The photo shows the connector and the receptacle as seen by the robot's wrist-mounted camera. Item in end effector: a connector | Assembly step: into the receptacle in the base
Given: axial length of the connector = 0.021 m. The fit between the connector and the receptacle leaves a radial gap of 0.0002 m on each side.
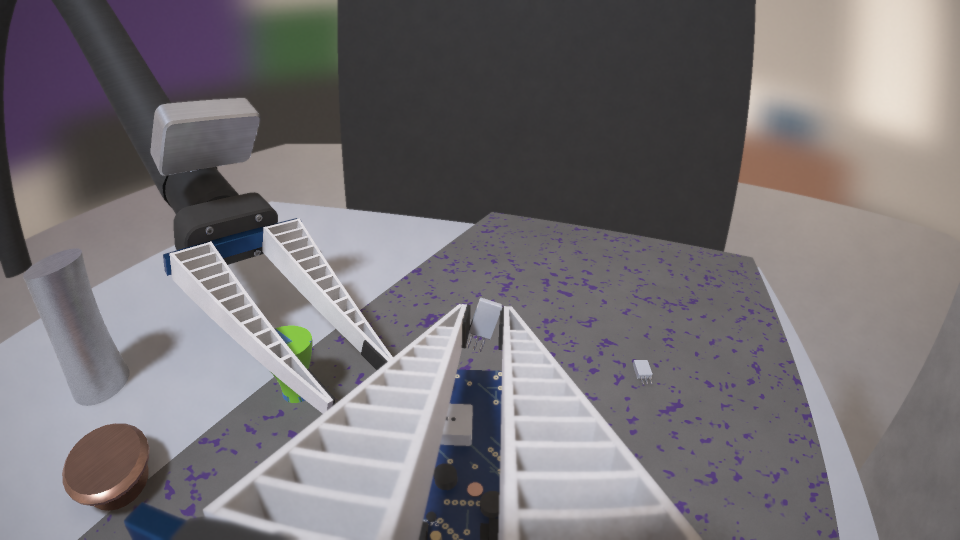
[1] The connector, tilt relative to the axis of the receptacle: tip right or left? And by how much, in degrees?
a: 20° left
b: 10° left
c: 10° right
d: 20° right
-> a

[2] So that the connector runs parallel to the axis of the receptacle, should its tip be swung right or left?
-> right

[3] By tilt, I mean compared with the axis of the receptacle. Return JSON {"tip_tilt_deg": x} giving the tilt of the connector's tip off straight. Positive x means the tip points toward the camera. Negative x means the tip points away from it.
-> {"tip_tilt_deg": 23}

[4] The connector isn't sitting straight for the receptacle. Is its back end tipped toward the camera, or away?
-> Away

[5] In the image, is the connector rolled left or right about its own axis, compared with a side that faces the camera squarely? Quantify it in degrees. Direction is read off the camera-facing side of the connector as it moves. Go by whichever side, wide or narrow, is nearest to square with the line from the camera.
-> right, 8°

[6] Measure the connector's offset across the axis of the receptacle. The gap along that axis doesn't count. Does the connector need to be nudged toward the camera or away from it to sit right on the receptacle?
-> Toward it

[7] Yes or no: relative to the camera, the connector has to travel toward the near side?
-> Yes
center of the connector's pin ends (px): (473, 349)
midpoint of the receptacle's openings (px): (446, 418)
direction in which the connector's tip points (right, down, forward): [-0.33, 0.92, 0.24]
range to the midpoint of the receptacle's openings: 15.2 cm
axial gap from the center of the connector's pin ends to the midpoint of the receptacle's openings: 0.0027 m
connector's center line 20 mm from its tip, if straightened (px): (473, 312)
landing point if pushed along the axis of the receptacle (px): (473, 354)
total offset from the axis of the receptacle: 0.0313 m
